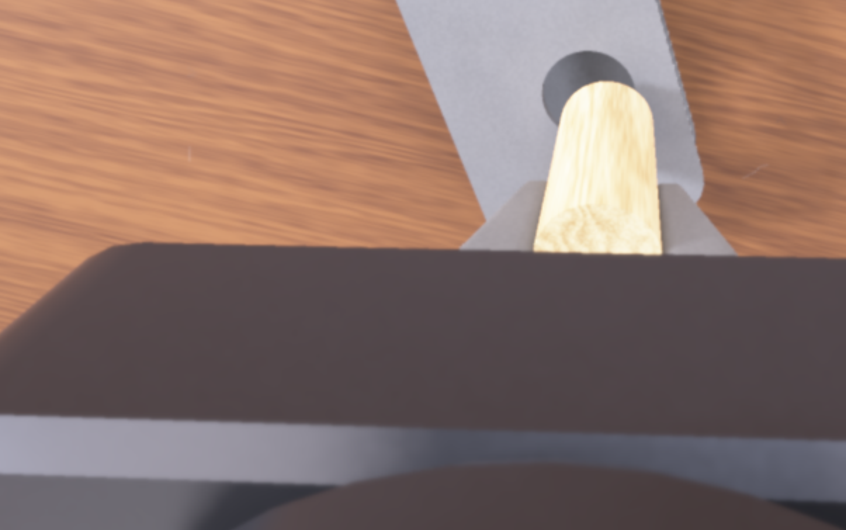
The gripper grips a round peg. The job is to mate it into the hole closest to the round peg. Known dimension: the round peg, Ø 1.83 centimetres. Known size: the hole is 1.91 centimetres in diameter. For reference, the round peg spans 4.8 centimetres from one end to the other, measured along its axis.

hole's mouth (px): (588, 95)
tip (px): (607, 124)
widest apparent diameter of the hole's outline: 94 px
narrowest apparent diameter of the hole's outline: 87 px
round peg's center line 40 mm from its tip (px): (599, 231)
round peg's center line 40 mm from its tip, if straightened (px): (599, 231)
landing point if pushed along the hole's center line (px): (607, 116)
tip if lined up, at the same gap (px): (587, 103)
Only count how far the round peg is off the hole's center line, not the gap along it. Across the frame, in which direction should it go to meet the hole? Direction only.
left
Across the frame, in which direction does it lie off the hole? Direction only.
right
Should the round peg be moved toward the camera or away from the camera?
toward the camera
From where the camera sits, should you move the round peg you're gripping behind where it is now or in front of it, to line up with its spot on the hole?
In front
